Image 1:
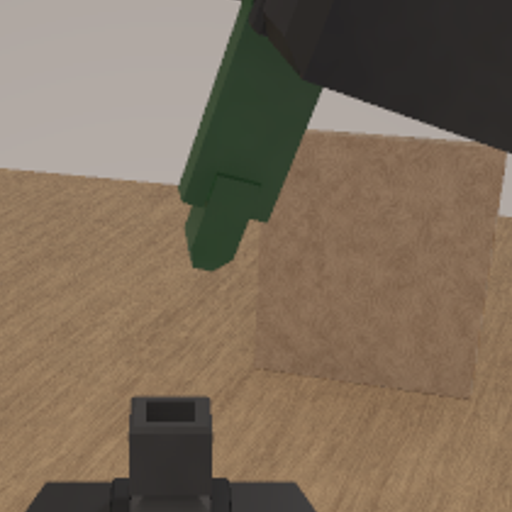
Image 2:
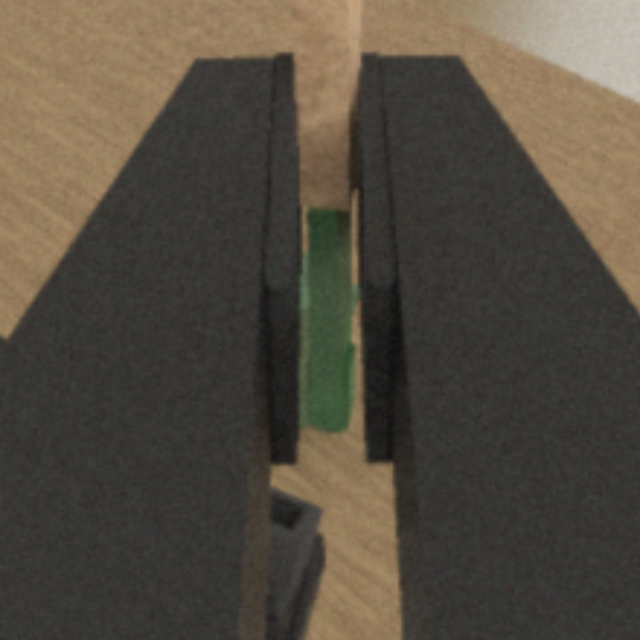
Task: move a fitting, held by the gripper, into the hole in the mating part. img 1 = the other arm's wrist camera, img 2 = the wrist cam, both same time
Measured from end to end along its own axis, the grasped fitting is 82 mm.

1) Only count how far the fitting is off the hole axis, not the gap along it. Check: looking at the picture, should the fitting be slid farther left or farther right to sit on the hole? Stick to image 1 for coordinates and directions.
Farther left
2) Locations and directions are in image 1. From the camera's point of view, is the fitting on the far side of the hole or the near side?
The far side
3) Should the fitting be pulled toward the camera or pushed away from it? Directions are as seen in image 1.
pulled
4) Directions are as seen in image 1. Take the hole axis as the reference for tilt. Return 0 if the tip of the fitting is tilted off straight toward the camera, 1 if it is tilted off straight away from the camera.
1
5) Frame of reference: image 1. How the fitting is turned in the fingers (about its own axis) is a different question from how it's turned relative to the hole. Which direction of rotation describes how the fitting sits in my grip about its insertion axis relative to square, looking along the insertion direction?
Clockwise
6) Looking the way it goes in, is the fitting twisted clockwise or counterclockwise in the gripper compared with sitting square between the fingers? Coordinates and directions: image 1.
It's twisted clockwise in the gripper.
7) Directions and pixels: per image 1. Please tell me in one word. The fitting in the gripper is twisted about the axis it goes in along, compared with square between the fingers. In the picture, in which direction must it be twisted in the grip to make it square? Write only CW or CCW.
CCW
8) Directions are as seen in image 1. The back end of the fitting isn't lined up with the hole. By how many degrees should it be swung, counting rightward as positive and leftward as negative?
-18°
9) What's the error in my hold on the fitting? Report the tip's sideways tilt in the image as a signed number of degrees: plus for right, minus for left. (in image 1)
-18°
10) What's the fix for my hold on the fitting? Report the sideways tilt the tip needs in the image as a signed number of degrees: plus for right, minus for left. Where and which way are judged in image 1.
18°
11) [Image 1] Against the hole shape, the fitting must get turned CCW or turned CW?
CW
